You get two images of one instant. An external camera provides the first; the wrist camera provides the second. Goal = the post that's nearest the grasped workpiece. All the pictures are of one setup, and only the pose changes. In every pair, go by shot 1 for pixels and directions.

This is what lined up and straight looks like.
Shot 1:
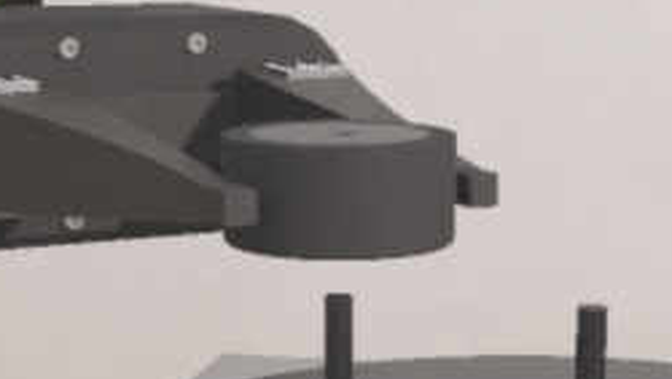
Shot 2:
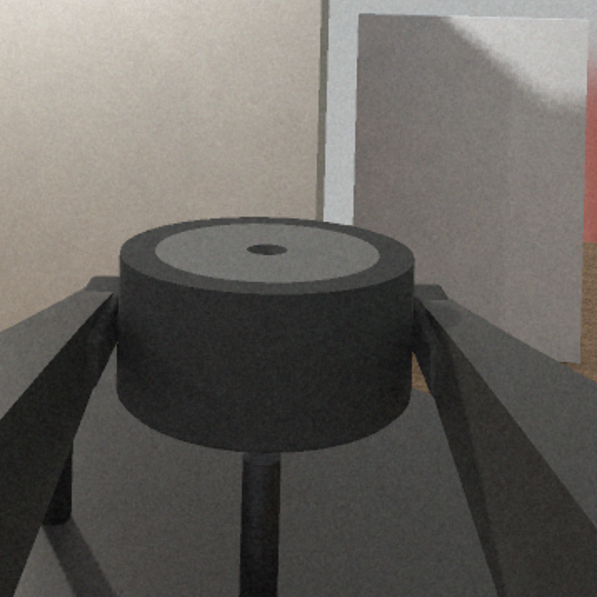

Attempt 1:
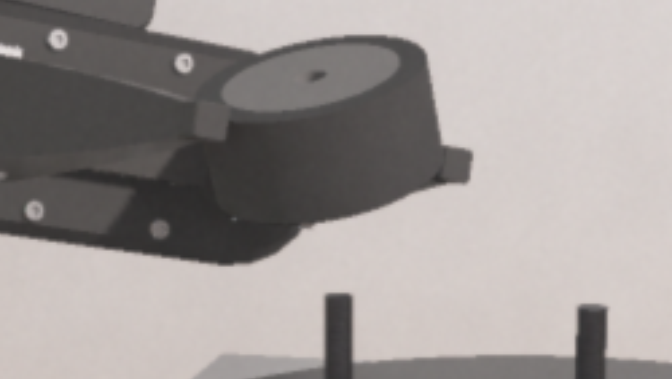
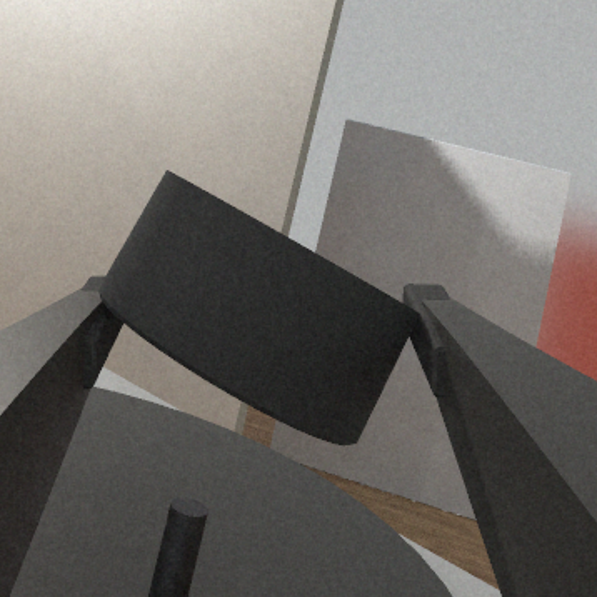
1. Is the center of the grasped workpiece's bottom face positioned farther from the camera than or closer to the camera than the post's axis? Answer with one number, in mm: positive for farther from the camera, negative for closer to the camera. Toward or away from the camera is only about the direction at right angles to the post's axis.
3.3
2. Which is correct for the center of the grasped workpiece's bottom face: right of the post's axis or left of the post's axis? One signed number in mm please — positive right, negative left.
-1.7
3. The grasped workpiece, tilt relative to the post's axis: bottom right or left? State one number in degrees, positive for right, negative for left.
11
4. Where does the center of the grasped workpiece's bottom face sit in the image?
(330, 178)

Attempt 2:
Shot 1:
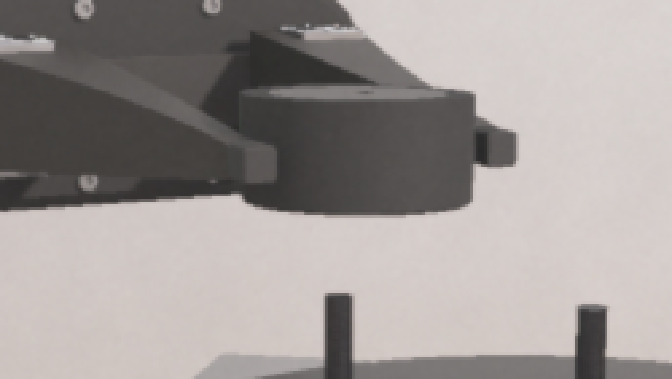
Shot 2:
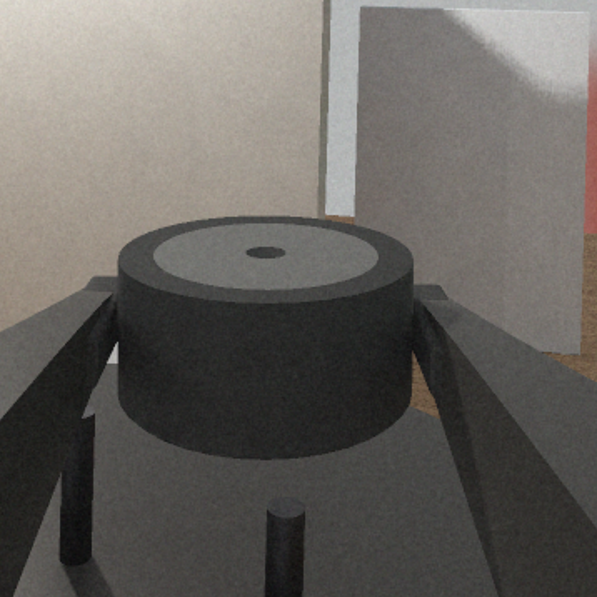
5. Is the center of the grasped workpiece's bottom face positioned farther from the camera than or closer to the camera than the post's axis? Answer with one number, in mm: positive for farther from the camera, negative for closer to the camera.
1.5
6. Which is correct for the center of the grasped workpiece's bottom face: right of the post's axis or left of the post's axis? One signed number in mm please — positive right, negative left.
3.6
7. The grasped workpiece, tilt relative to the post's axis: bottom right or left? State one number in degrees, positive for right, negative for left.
0
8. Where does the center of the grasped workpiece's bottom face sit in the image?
(356, 201)

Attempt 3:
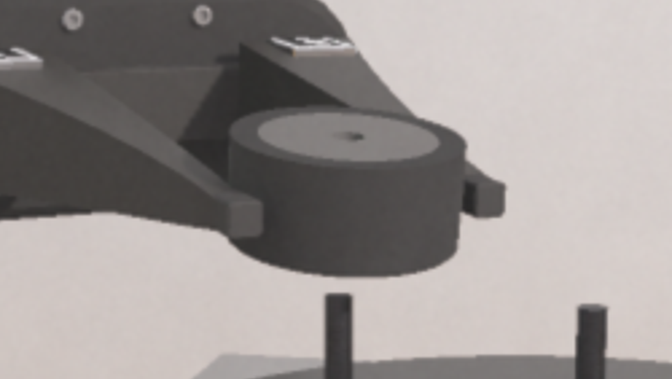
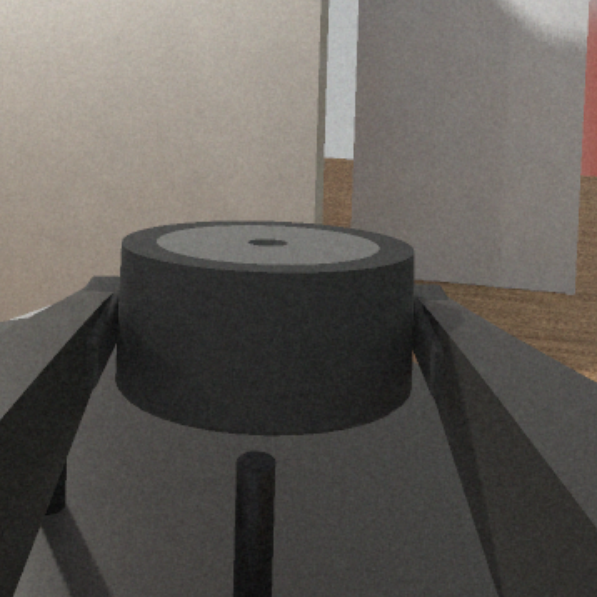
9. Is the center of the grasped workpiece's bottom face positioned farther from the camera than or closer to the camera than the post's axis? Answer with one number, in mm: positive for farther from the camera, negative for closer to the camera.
-3.0
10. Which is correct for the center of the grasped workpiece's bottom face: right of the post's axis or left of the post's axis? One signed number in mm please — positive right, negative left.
0.5
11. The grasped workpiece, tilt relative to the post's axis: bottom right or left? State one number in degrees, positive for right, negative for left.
-3
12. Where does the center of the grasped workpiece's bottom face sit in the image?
(341, 241)

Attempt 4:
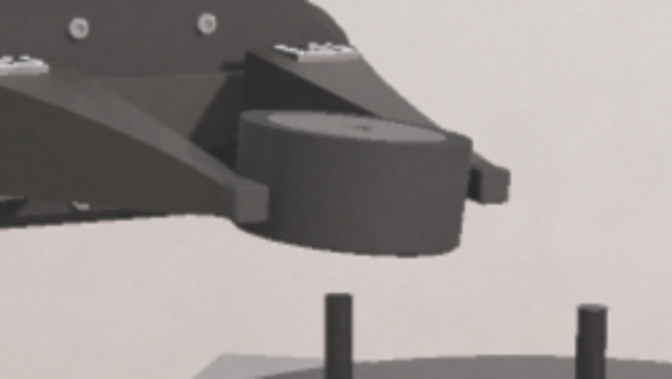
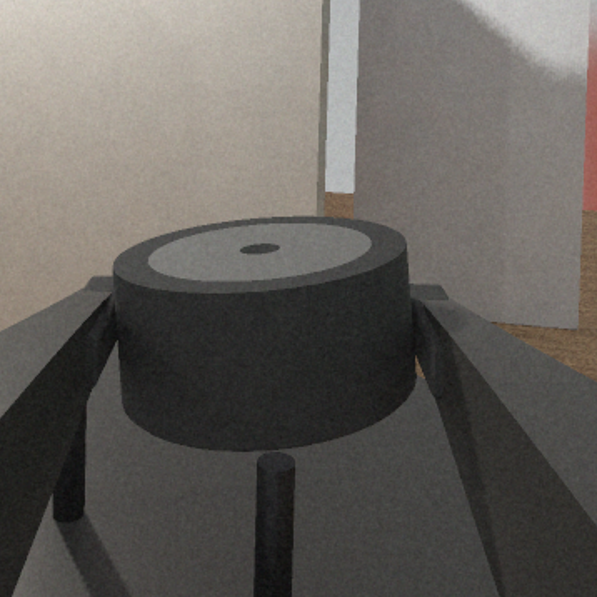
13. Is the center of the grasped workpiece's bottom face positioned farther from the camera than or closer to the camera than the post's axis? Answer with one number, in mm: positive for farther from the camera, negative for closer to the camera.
0.7
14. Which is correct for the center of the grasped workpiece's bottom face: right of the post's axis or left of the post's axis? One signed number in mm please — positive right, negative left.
1.2
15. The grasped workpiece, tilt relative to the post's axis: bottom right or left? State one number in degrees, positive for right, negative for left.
-6
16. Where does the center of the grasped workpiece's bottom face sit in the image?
(344, 234)
